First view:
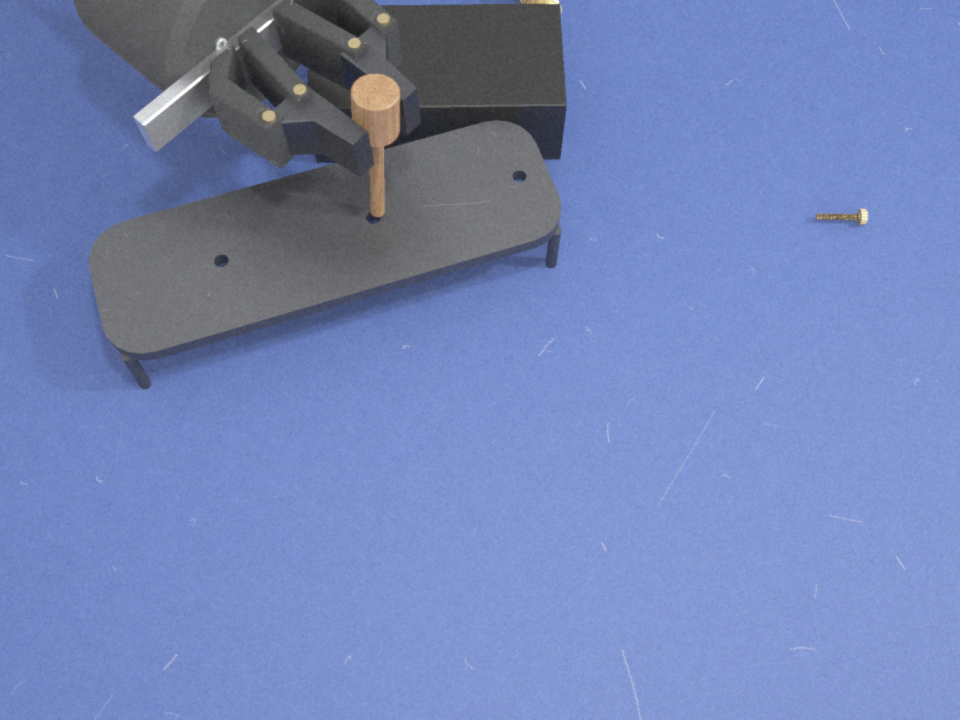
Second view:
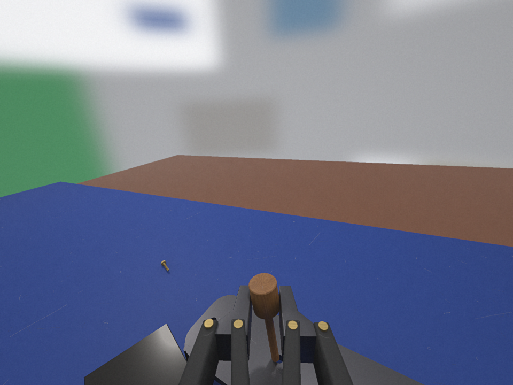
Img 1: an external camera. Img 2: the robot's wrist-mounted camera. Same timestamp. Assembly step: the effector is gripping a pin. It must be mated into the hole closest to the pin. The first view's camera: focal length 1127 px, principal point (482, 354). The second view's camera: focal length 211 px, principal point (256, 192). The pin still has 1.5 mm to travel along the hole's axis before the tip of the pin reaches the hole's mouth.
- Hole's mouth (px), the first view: (373, 217)
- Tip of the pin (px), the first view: (377, 211)
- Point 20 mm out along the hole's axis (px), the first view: (369, 189)
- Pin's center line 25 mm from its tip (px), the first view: (376, 172)
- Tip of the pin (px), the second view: (275, 357)
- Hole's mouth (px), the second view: (279, 358)
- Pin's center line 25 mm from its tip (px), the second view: (271, 333)
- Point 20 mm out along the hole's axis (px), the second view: (278, 340)
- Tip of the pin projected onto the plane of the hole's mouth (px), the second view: (275, 359)
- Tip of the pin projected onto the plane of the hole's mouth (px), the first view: (377, 213)

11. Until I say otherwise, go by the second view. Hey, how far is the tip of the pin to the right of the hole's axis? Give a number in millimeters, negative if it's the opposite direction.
-2.6

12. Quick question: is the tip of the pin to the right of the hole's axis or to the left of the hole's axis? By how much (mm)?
2.6 mm left

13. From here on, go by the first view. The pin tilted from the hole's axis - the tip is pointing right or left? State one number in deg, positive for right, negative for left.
-4
